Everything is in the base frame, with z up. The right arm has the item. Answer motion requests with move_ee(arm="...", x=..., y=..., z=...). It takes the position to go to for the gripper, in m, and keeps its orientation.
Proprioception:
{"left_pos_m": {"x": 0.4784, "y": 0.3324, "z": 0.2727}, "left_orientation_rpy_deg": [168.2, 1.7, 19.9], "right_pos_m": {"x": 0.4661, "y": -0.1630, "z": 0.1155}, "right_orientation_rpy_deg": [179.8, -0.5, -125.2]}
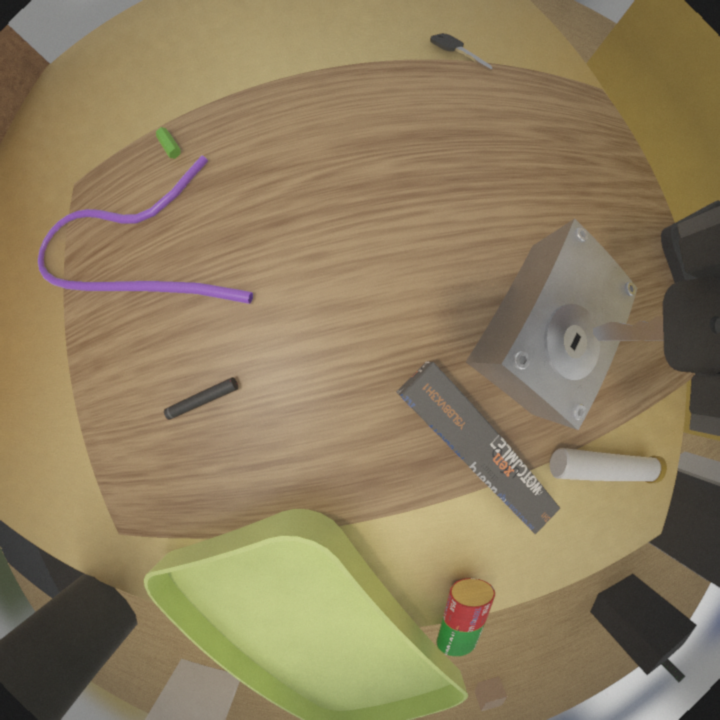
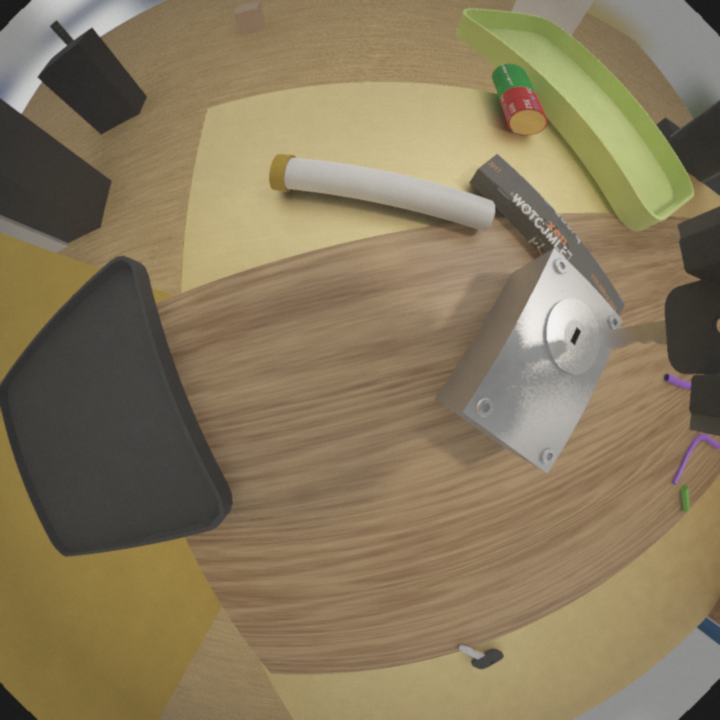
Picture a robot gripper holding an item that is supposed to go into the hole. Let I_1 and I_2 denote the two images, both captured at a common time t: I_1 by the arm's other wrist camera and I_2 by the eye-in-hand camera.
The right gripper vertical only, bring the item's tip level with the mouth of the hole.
move_ee(arm="right", x=0.4661, y=-0.1630, z=0.1037)
